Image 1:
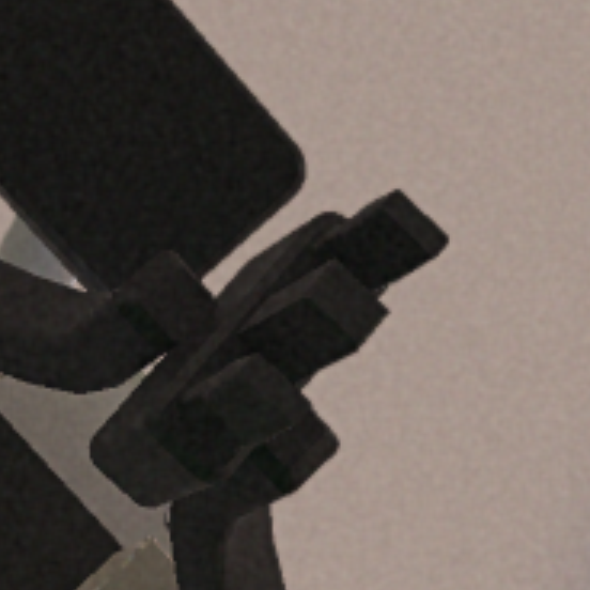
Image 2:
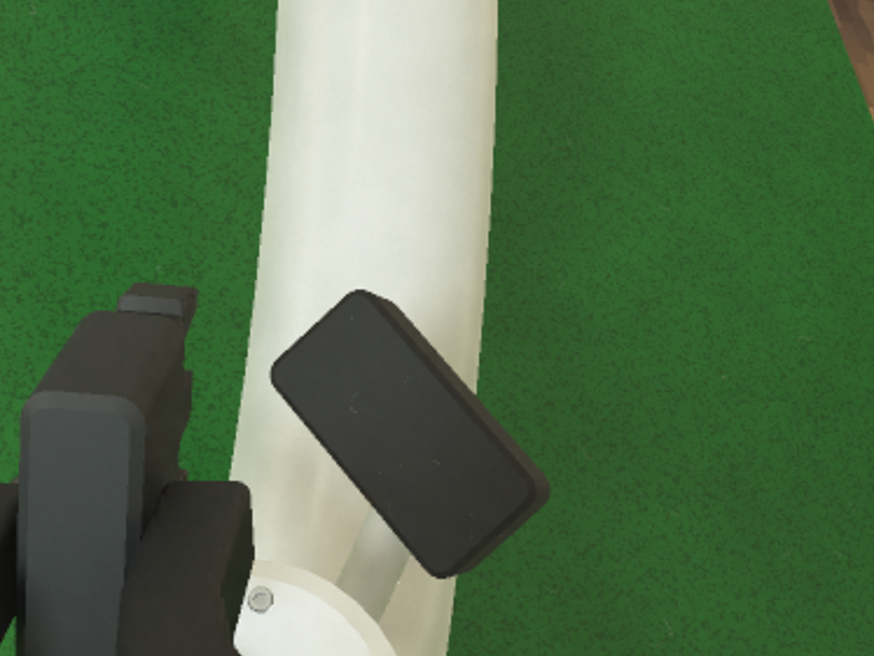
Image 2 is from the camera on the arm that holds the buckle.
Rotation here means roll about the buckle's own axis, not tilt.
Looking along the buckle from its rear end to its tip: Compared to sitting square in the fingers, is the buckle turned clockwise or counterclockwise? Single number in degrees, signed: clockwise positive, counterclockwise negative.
7
